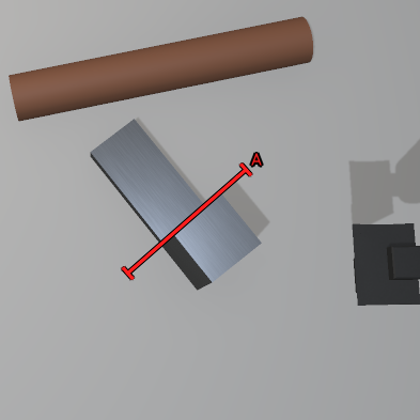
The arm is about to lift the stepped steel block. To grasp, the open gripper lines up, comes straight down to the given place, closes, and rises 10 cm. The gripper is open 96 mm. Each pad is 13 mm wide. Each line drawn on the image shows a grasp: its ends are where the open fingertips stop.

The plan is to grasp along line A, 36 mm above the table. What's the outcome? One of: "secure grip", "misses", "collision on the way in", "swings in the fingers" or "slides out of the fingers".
secure grip
